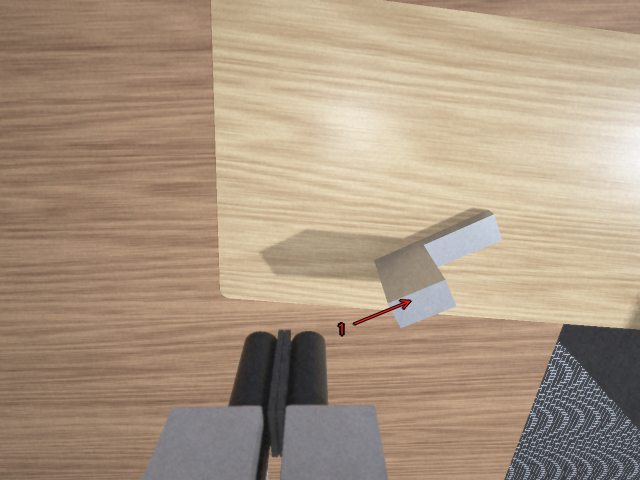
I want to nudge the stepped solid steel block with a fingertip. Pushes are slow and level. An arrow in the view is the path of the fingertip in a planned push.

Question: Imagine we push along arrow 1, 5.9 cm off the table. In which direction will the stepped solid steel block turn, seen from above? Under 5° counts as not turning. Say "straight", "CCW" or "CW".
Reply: straight
